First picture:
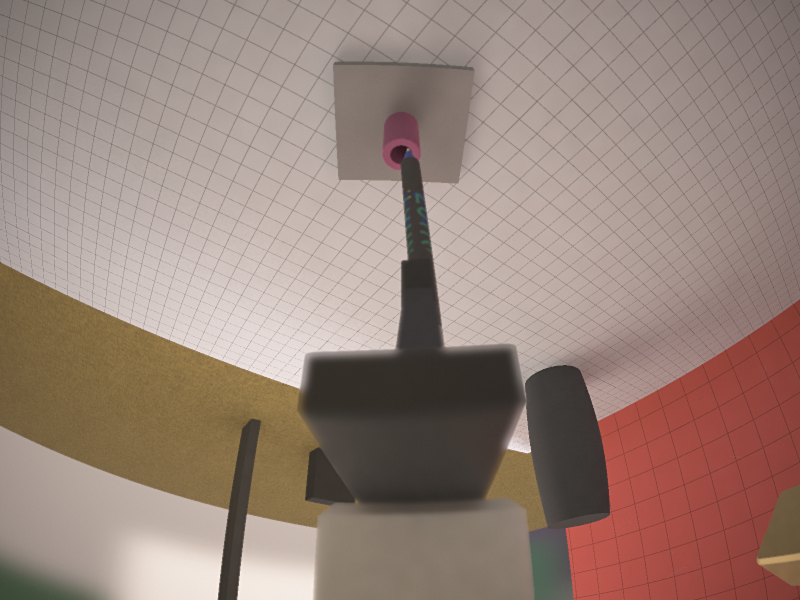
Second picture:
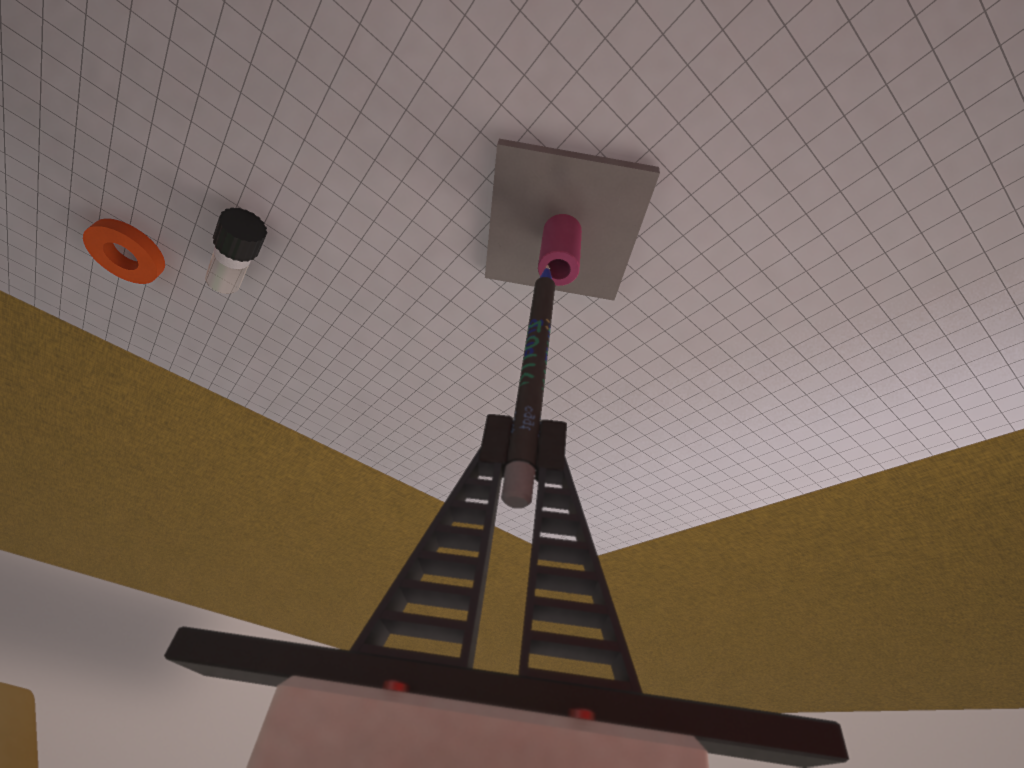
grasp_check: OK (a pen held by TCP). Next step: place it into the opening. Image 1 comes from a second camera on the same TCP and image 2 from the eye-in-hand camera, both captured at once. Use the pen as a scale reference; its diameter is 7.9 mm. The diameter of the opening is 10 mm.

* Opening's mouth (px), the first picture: (401, 154)
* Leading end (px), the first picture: (408, 149)
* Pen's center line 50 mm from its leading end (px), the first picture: (416, 219)
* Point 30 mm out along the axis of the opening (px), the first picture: (401, 192)
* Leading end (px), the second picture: (547, 266)
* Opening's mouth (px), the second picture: (558, 269)
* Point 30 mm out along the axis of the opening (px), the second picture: (553, 317)
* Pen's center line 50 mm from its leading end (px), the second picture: (536, 350)
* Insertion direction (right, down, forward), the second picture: [0.13, -0.75, 0.65]
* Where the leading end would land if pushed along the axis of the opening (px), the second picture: (548, 261)
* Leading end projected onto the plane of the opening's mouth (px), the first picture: (408, 145)
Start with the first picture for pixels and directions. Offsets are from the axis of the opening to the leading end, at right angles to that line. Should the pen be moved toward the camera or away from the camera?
away from the camera
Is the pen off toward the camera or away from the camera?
toward the camera
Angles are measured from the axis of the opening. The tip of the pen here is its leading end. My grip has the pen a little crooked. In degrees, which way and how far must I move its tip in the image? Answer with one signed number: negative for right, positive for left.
-2.2°
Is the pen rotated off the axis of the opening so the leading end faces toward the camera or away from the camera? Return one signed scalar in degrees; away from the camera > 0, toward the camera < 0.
0.1
